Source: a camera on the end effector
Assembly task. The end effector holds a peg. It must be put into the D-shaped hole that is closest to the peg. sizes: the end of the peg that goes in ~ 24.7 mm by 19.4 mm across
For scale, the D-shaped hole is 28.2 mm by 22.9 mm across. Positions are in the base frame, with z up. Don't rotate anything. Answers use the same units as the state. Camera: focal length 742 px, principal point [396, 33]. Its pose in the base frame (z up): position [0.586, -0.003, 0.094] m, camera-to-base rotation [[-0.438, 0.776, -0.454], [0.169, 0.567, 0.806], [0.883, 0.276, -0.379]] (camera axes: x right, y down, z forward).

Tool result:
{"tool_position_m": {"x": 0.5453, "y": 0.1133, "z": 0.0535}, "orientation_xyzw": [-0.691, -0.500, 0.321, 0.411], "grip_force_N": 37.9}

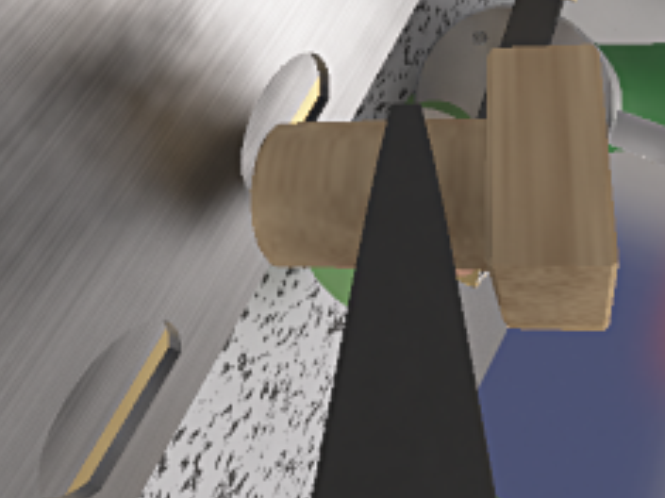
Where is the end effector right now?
{"x": 0.5453, "y": 0.1133, "z": 0.0535}
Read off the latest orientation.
[-0.691, -0.500, 0.321, 0.411]
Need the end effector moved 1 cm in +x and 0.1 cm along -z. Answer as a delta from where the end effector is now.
{"x": 0.0100, "y": 0.0000, "z": -0.0010}
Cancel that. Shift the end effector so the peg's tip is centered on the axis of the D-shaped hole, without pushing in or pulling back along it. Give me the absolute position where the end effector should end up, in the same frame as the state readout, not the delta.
{"x": 0.5329, "y": 0.1125, "z": 0.0535}
